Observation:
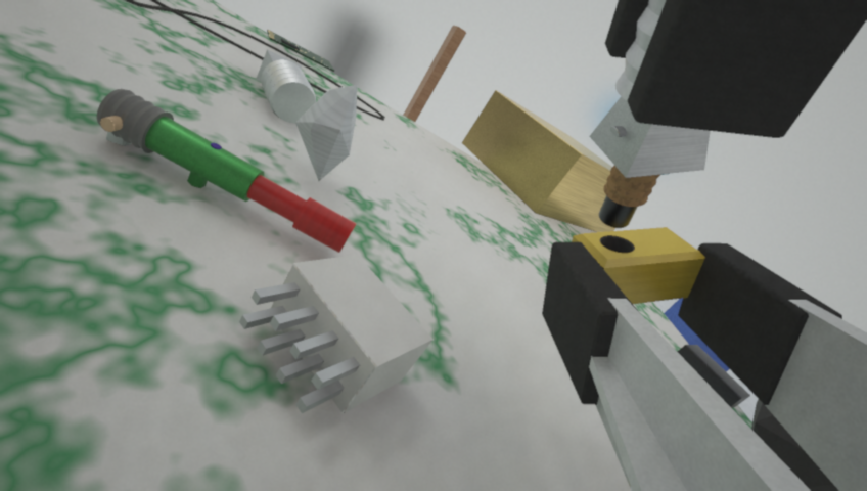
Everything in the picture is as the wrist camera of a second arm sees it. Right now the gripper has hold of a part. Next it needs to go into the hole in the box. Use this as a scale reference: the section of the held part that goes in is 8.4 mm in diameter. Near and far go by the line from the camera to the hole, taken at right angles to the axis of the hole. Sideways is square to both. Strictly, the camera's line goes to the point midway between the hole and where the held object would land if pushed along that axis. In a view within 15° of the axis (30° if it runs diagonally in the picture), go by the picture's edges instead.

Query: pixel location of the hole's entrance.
[617, 243]

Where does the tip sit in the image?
[613, 218]

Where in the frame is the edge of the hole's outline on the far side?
[619, 237]

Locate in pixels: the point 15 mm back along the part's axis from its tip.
[634, 173]

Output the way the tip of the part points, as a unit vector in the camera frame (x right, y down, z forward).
[-0.04, 0.71, 0.70]

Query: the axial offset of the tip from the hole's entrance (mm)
9

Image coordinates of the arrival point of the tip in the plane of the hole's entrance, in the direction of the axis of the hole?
[605, 245]

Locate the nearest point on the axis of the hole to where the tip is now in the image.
[625, 217]

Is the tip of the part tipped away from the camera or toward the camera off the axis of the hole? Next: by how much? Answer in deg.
11 degrees away

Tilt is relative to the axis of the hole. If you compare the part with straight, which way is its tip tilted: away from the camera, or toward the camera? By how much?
Away from the camera, 11 degrees

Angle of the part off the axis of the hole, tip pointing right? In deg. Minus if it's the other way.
-6

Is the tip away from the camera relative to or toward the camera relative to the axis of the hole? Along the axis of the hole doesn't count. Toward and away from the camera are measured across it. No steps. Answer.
toward

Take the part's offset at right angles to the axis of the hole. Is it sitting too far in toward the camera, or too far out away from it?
Too far in toward the camera
